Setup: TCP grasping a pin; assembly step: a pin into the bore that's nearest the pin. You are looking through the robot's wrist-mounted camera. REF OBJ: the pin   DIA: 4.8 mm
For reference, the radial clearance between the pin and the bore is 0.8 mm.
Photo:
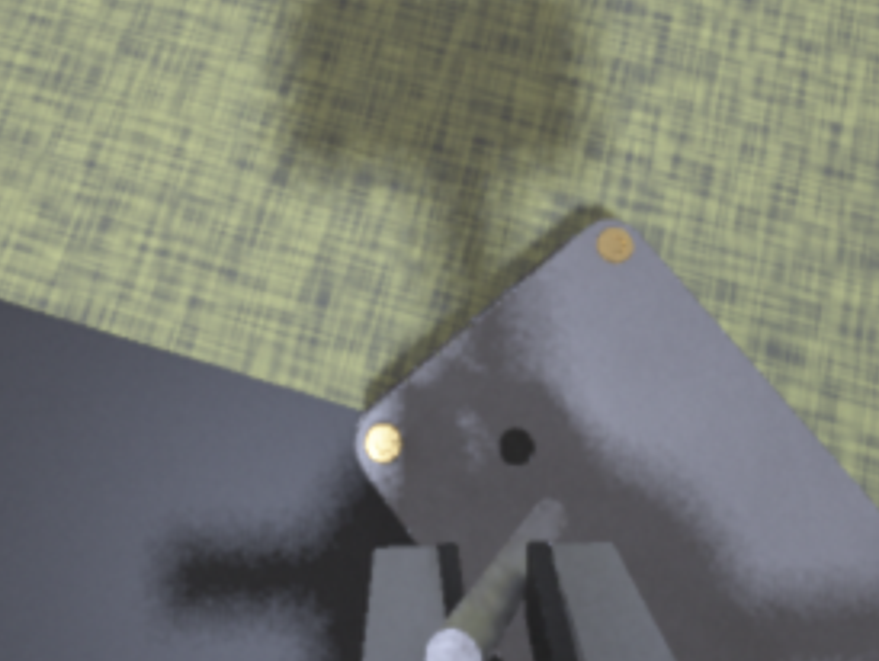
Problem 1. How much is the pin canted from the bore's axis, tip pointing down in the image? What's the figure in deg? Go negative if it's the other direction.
-1

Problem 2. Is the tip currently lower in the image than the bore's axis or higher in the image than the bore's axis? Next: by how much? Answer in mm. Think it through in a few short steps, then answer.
Tip at (550, 516), bore at (516, 447)
Gap along the axis ≈ 18.9 mm
Pushed straight in, it lands at (529, 497)
Its miss has a component of 50.6 px down in the image
Scale that way ≈ 6.38 px/mm
Offset = 50.6 / 6.38 = 7.9 mm
=> lower, 7.9 mm

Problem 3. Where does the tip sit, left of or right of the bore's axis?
right

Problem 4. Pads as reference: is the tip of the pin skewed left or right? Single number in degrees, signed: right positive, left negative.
17

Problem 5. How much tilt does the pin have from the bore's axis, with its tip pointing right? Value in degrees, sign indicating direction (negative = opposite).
17

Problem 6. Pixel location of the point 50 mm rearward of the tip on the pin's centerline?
(491, 604)

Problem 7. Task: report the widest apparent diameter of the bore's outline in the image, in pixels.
40 px

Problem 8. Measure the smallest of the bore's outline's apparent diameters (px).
36 px

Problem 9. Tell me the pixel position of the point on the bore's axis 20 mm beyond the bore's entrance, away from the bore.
(536, 459)

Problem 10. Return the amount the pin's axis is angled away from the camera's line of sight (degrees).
12 degrees
